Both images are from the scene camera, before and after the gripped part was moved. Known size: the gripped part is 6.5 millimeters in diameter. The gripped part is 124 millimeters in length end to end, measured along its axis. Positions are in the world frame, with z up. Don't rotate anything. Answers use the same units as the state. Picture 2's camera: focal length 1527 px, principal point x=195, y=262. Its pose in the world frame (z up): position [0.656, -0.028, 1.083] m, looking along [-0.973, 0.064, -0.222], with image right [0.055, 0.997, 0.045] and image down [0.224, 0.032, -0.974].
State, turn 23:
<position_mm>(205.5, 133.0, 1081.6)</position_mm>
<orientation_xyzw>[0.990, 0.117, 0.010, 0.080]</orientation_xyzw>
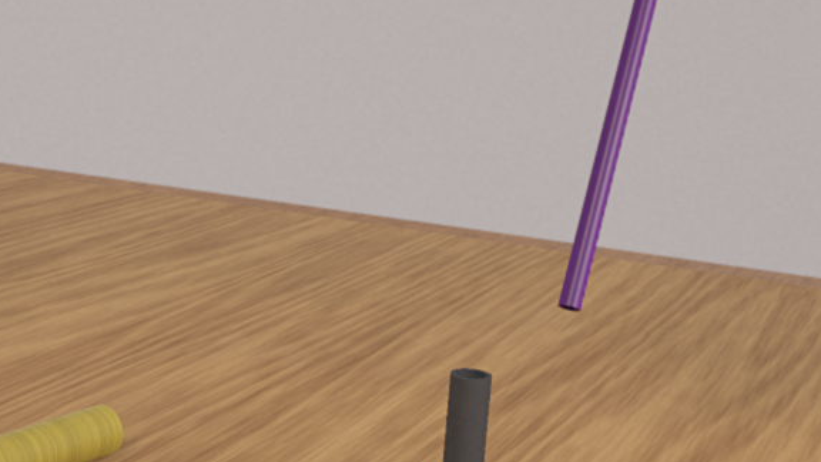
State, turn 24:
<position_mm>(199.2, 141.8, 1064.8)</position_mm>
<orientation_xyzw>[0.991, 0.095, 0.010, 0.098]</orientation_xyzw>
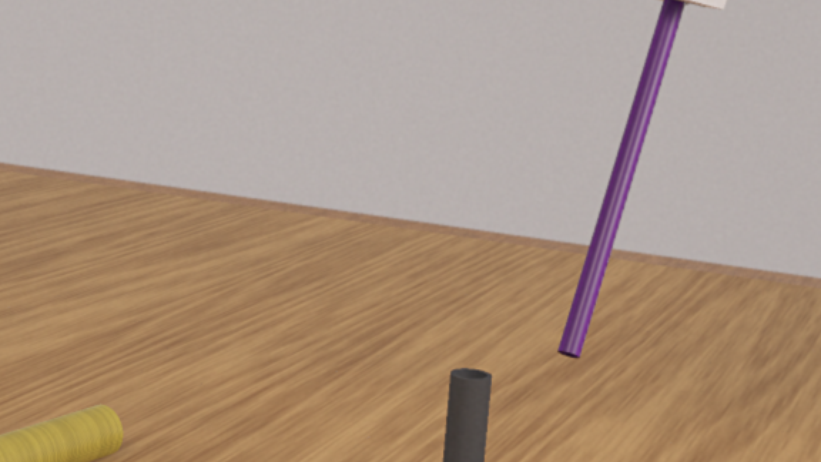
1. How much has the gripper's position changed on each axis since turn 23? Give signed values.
(-6.3, 8.8, -16.8)
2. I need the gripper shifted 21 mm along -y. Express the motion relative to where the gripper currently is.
(0.0, -21.0, 0.0)
